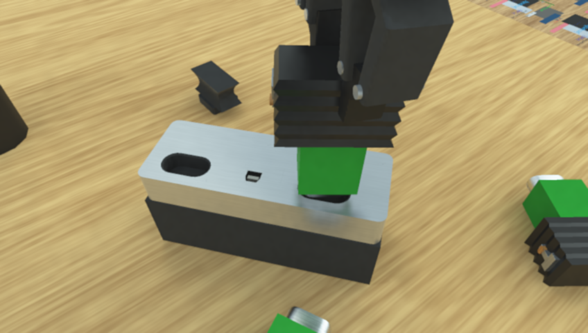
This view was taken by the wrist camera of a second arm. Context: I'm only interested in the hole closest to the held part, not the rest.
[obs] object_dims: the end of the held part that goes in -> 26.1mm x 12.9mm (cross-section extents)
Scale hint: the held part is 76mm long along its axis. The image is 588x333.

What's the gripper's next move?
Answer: Roll the held part 15° clockwise, as seen from its tail end. Then guide it straight in.

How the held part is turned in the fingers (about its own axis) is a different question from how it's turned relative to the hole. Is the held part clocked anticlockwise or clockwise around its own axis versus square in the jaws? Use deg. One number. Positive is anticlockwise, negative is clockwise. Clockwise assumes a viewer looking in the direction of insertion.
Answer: -14
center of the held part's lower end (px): [324, 188]
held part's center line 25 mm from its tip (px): [328, 155]
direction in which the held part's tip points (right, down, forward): [-0.03, 0.69, 0.72]

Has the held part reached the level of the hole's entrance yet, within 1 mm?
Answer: yes
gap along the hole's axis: 0.5 mm
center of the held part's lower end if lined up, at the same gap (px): [324, 188]
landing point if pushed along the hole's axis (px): [324, 189]
